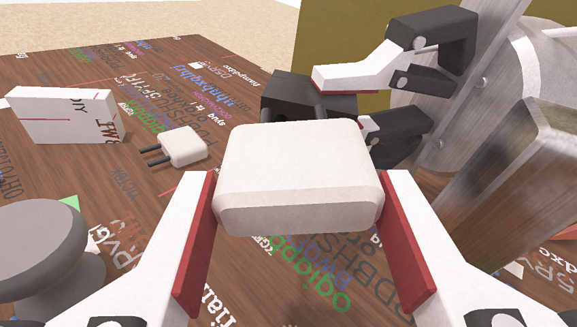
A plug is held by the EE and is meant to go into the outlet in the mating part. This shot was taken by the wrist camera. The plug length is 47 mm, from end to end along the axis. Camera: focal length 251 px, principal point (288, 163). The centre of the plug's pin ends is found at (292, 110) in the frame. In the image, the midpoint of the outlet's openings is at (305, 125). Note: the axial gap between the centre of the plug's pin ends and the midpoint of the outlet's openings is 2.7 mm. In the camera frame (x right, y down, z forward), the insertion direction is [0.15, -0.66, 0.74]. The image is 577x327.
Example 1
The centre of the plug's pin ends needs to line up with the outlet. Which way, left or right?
Right

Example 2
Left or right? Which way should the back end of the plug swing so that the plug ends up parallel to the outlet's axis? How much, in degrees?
Left, 9.5°

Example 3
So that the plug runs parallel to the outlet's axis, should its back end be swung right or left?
Left

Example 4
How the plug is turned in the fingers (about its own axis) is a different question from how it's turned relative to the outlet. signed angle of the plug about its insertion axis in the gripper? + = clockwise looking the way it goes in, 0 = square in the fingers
-4.6°

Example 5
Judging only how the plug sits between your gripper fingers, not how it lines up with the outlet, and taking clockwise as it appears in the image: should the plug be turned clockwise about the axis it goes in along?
Yes

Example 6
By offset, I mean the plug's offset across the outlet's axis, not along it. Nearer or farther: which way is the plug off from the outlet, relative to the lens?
Nearer

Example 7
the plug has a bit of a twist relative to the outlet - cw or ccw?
ccw

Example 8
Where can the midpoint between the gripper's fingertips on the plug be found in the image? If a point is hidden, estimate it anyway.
(296, 187)

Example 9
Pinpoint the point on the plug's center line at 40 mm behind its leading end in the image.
(297, 195)

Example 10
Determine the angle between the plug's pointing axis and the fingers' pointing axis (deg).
1.5°

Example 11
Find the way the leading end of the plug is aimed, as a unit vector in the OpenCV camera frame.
[-0.01, -0.67, 0.74]

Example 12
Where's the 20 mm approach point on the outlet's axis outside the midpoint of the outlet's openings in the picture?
(299, 158)

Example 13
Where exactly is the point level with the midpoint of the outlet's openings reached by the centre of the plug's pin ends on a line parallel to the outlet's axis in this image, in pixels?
(294, 106)

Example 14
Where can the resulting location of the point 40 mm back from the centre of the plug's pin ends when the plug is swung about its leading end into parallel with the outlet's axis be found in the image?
(269, 193)
